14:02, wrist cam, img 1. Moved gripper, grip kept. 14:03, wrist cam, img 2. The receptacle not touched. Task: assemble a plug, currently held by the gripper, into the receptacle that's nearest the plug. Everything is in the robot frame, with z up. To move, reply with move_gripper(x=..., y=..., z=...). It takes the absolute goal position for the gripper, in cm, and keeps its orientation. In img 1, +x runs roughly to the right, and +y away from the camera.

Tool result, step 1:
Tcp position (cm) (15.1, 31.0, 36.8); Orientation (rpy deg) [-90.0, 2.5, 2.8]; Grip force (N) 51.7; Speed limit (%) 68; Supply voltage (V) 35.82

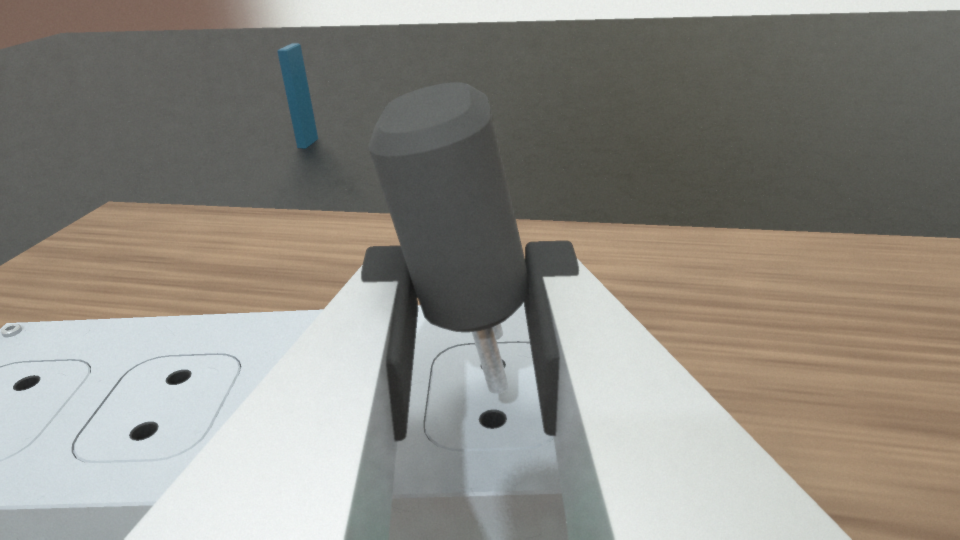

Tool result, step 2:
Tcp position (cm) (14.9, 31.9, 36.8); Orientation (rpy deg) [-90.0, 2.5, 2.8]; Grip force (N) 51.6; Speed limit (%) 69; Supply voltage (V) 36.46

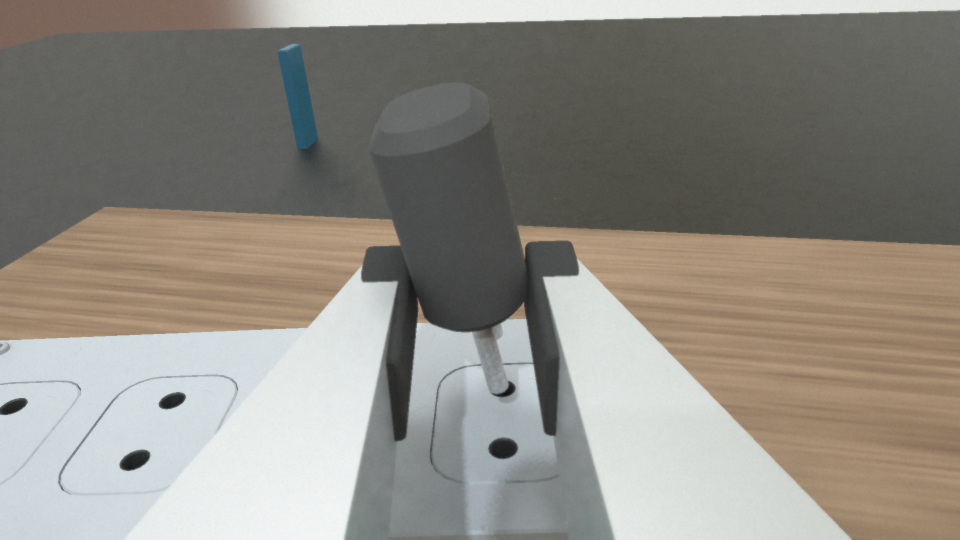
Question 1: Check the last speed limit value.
69%
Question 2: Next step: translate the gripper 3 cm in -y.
move_gripper(x=14.9, y=28.9, z=36.8)
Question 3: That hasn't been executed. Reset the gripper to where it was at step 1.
move_gripper(x=15.1, y=31.0, z=36.8)
